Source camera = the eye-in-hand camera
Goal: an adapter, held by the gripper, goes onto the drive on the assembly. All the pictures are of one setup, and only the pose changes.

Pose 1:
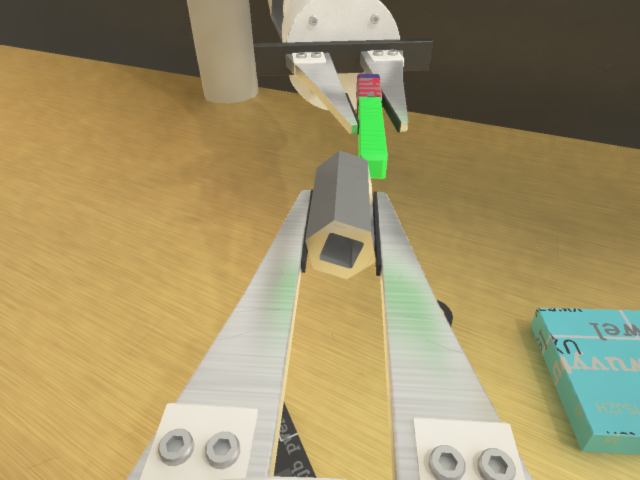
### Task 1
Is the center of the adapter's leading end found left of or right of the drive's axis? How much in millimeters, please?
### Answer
left, 9.9 mm

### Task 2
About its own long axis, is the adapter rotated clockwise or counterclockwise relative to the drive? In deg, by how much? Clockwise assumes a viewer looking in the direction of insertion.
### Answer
clockwise, 18°

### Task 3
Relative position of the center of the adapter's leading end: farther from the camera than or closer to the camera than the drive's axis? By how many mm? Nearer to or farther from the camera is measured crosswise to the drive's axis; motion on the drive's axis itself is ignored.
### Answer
farther, 1.7 mm
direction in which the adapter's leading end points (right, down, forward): [0.07, -0.59, 0.80]

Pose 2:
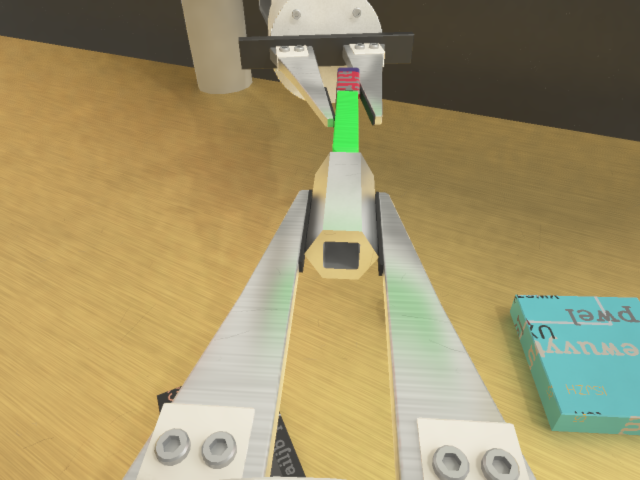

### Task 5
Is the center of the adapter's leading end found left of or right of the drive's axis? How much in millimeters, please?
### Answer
0.0 mm

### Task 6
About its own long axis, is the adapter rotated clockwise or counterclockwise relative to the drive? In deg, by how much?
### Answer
0°

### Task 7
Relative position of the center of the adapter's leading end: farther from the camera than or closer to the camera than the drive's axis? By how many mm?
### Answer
0.0 mm
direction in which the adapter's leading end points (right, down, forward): [0.06, -0.64, 0.77]

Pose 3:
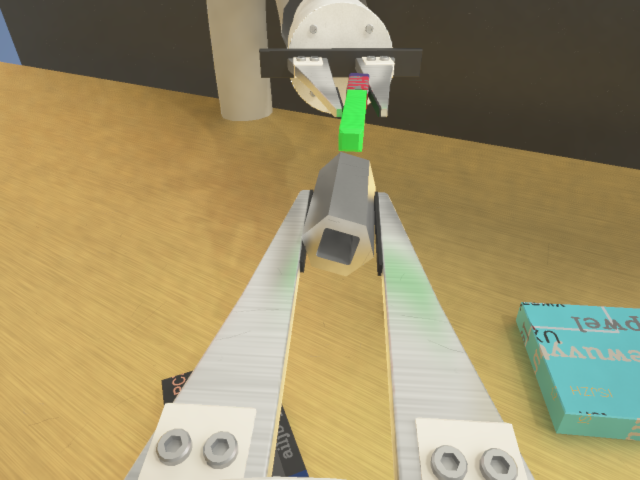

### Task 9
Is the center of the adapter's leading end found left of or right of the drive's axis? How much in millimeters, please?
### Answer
right, 0.9 mm

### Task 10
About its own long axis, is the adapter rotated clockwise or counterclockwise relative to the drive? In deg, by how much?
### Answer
clockwise, 14°

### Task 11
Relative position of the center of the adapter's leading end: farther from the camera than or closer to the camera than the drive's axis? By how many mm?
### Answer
farther, 3.8 mm
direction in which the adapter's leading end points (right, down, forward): [0.12, -0.55, 0.83]

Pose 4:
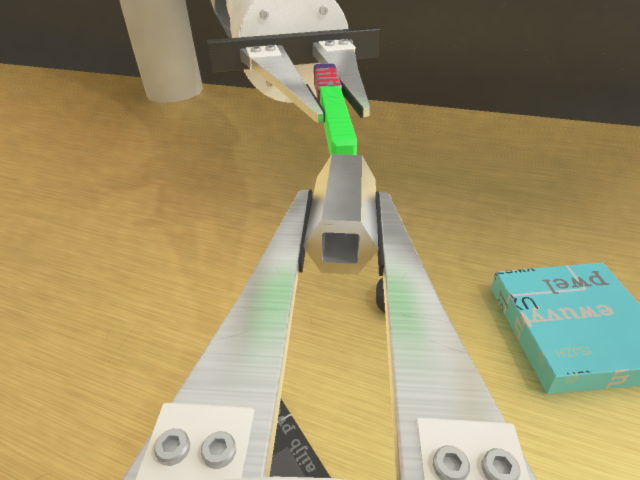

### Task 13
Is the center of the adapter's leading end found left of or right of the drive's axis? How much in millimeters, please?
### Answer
left, 1.5 mm

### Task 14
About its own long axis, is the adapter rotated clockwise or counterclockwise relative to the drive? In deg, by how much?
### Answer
0°

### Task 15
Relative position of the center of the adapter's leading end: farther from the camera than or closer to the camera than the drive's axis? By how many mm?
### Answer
farther, 1.9 mm
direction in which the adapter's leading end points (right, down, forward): [0.09, -0.57, 0.82]

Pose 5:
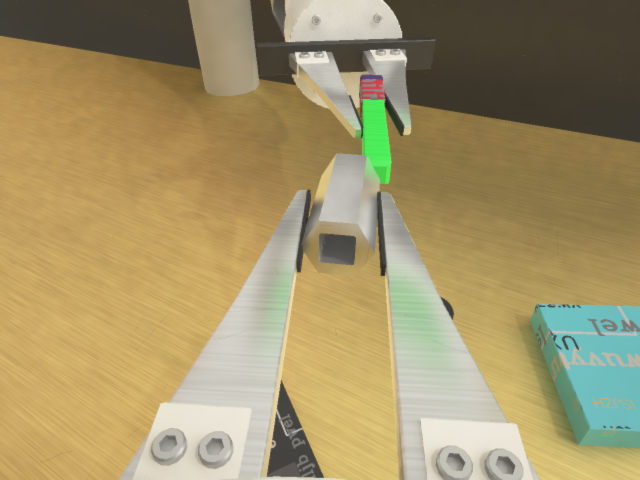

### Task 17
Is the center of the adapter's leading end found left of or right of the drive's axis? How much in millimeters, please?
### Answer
left, 9.2 mm

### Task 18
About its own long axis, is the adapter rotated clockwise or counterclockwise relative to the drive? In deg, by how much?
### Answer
0°

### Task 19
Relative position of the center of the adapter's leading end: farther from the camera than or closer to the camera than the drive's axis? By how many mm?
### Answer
closer, 1.3 mm
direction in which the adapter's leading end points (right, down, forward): [0.14, -0.58, 0.80]
